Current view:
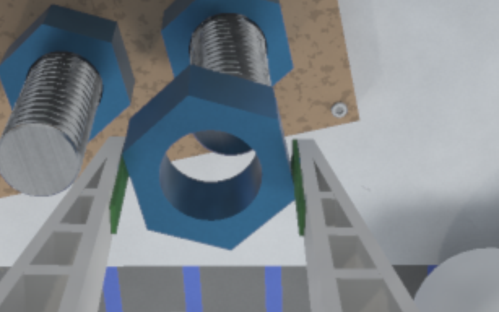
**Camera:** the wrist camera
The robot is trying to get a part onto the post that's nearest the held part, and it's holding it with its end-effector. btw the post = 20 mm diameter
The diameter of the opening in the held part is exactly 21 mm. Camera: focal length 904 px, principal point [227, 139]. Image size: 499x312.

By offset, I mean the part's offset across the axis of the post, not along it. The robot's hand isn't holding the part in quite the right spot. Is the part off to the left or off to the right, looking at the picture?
It's off to the left.
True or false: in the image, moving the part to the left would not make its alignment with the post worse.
False
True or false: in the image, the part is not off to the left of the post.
False
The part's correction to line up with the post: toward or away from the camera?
Toward
